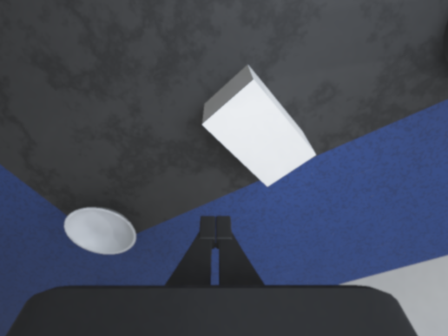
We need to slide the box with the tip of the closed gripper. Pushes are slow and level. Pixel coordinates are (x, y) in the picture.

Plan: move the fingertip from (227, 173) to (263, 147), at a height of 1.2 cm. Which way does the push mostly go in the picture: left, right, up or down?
right

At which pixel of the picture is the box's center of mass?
(258, 128)

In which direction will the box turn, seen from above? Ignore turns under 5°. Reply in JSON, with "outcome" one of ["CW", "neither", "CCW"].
{"outcome": "CCW"}
